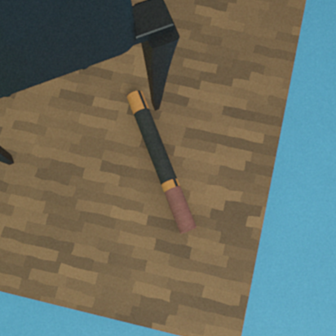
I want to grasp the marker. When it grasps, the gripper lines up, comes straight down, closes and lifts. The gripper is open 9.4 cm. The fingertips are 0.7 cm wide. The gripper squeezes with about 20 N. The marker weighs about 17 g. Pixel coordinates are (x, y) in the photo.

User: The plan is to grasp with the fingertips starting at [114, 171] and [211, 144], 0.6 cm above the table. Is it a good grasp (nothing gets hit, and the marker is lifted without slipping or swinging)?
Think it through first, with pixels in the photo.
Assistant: Way in: clear.
The fingers overlap it by 1.0 cm from their tips.
Width at the pads: 1.6 cm
Once gripped, the pads press on it head-on.
Weight: about 17 g
Center of mass: [160, 160], 0.3 cm horizontally from the middle of where it's gripped
The pads can hold that.
Answer: Yes.
